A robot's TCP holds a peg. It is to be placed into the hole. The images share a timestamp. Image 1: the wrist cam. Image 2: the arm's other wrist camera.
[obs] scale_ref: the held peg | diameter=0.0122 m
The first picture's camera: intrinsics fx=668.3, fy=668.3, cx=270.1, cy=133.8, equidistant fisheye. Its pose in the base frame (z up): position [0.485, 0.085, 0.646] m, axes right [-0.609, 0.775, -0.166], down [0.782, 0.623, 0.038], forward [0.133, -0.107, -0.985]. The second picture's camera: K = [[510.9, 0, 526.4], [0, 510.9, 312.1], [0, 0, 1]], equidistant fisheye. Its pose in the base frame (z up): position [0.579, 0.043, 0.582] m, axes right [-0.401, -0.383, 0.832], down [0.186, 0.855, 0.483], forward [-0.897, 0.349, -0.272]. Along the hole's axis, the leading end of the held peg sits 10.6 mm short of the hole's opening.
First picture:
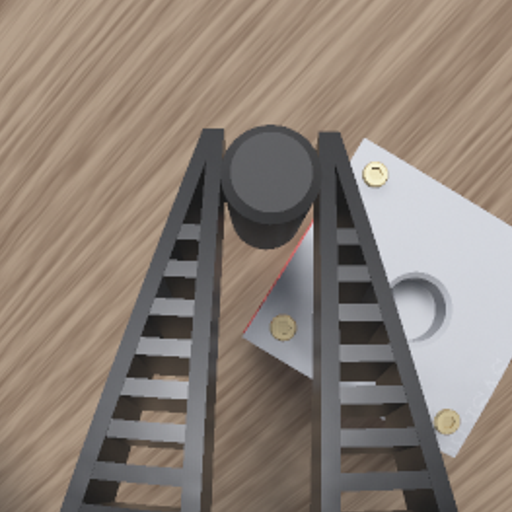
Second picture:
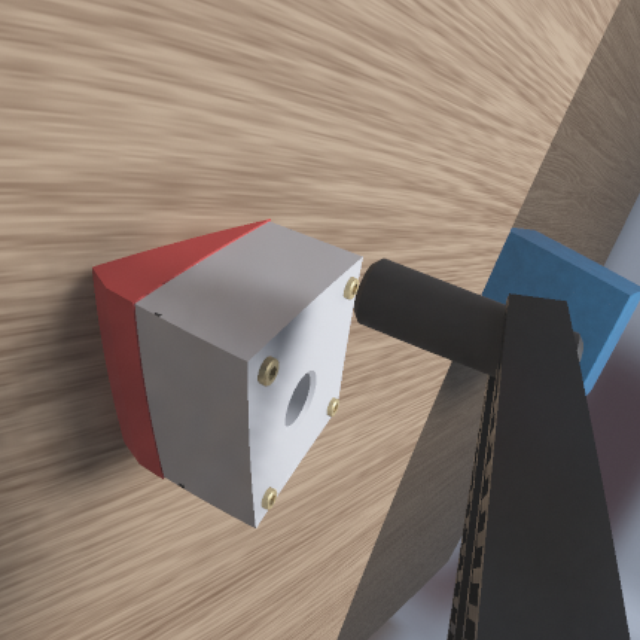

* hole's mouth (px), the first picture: (415, 309)
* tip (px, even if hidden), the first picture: (266, 215)
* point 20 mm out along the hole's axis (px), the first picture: (443, 309)
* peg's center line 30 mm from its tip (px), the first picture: (269, 184)
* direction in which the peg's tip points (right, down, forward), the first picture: [-0.02, 0.25, 0.97]
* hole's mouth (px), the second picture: (301, 401)
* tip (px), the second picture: (366, 288)
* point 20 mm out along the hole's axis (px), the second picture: (384, 437)
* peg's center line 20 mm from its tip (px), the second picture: (472, 330)
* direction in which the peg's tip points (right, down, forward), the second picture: [-0.93, -0.36, -0.04]
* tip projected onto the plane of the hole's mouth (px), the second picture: (314, 268)
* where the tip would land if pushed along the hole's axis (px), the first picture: (265, 223)
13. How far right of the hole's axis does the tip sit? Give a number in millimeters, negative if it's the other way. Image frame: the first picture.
-28.5
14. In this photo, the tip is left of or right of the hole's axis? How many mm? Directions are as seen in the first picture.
left, 28.5 mm
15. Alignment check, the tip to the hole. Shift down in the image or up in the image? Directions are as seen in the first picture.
down
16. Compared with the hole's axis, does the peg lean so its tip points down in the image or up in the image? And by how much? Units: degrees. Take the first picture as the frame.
0 degrees
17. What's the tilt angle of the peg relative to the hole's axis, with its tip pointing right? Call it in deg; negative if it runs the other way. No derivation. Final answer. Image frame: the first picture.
-1
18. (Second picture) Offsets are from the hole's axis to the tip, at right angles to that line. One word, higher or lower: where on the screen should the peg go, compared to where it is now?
lower
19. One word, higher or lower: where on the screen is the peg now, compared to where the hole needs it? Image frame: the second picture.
higher
